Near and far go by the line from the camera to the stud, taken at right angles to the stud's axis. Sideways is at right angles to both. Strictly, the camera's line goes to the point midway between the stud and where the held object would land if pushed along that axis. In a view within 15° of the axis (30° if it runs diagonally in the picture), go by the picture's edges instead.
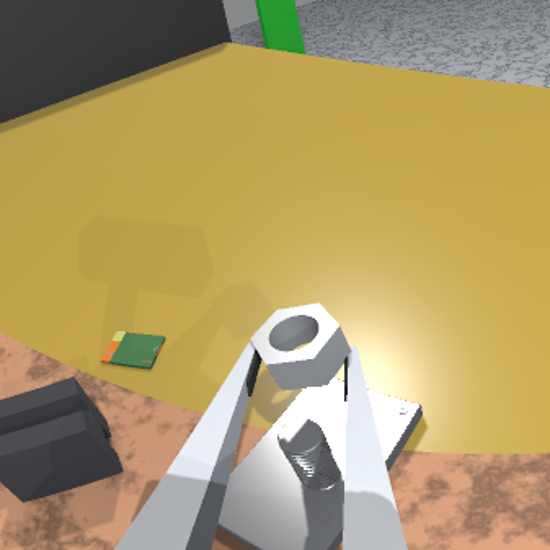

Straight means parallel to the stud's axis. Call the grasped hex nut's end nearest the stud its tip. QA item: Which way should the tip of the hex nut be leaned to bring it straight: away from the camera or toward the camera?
The tip should be leaned 5° away from the camera.
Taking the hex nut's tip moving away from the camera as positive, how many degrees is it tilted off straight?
-5°
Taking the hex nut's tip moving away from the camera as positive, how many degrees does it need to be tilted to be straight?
5°
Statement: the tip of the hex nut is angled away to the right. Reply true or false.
true
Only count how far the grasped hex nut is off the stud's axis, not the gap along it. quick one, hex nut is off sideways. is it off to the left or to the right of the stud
to the right
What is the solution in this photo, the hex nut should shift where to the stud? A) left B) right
A
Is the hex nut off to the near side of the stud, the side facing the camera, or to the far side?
far
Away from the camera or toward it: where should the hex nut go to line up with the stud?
Toward it
